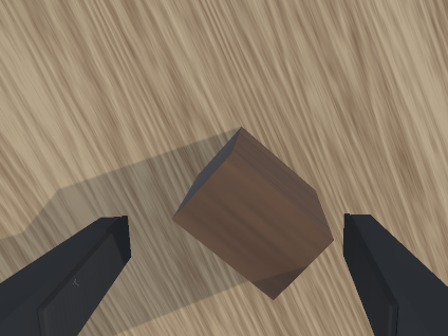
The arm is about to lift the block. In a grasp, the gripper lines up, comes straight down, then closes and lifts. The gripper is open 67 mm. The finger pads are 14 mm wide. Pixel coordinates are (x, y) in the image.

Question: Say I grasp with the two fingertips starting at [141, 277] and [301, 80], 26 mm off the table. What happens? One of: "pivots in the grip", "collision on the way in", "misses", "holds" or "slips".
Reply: holds
